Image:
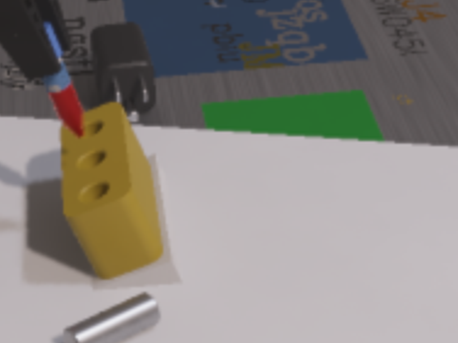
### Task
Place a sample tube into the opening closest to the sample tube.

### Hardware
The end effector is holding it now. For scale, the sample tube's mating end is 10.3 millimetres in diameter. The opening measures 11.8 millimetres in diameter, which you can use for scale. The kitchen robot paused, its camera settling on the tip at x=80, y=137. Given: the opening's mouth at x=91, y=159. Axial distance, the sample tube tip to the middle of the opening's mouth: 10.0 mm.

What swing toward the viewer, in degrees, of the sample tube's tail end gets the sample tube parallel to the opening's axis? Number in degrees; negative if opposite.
+5

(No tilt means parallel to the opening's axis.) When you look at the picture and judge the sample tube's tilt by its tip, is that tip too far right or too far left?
The tip is too far left.

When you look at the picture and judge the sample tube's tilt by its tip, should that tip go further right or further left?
The tip should go further right.

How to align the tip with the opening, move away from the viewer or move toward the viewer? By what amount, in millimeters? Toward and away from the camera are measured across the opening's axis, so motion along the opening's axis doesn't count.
toward, 2.4 mm
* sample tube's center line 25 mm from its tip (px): x=58, y=83
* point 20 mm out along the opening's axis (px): x=71, y=120
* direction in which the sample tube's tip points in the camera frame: [0.35, 0.79, 0.50]
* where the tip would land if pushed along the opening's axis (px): x=90, y=156
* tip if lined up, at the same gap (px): x=81, y=140
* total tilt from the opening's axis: 6°
